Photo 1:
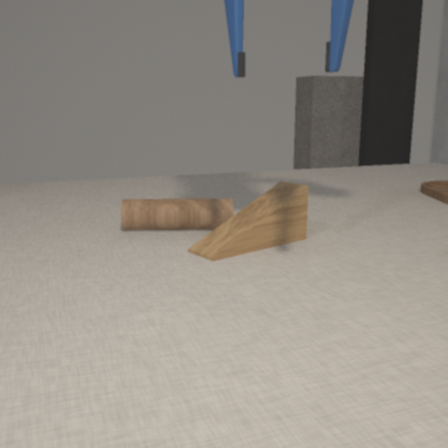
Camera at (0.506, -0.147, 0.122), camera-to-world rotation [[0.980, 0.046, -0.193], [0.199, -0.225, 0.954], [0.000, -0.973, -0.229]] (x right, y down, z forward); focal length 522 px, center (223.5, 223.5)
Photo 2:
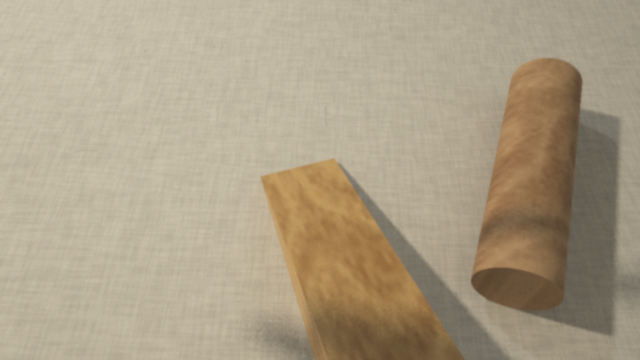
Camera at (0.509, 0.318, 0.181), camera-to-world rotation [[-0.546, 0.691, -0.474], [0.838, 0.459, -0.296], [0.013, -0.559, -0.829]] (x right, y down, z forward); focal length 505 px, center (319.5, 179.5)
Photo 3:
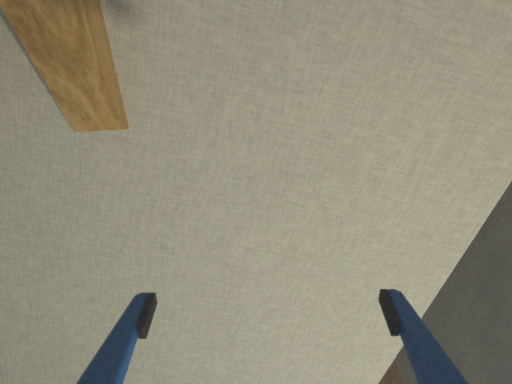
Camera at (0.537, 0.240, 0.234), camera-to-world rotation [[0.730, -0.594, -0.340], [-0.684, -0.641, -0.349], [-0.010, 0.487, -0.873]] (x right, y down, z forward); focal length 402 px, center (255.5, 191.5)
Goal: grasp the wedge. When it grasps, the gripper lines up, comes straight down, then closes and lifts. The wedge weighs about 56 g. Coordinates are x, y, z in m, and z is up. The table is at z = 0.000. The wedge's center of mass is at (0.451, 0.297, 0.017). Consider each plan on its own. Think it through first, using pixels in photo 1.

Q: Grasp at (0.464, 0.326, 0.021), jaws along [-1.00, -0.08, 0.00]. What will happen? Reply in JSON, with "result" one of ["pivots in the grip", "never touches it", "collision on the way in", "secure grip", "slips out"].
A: Open fingertips: (243, 212) and (321, 214)
Their height above the table: 0.021 m
Way in: clear.
The fingers overlap it by 0.028 m from their tips.
They meet a corner or a slope.
That's too steep for friction to hold.
Answer: {"result": "slips out"}

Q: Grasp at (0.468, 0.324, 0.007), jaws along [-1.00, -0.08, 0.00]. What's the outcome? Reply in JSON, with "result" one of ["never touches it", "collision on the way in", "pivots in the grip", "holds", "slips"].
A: Open fingertips: (246, 227) and (325, 229)
Their height above the table: 0.007 m
Way in: clear.
The fingers overlap it by 0.042 m from their tips.
They meet a corner or a slope.
That's too steep for friction to hold.
Answer: {"result": "slips"}

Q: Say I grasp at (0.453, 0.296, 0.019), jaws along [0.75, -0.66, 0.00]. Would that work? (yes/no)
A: Open fingertips: (239, 214) and (294, 228)
Their height above the table: 0.019 m
Way in: clear.
The fingers overlap it by 0.015 m from their tips.
Width at the pads: 0.032 m
Once gripped, the pads press on it head-on.
Weight: about 56 g
Center of mass: (263, 224), 0.001 m horizontally from the middle of where it's gripped
The pads can hold that.
Answer: yes

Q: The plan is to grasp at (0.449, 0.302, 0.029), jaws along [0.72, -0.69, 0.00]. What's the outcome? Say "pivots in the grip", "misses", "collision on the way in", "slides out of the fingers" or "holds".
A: Open fingertips: (238, 202) and (289, 215)
Their height above the table: 0.029 m
Way in: clear.
The fingers overlap it by 0.006 m from their tips.
Width at the pads: 0.033 m
Once gripped, the pads press on it about 5° from head-on.
Weight: about 56 g
Center of mass: (263, 224), 0.002 m horizontally from the middle of where it's gripped
The pads can hold that.
Answer: holds
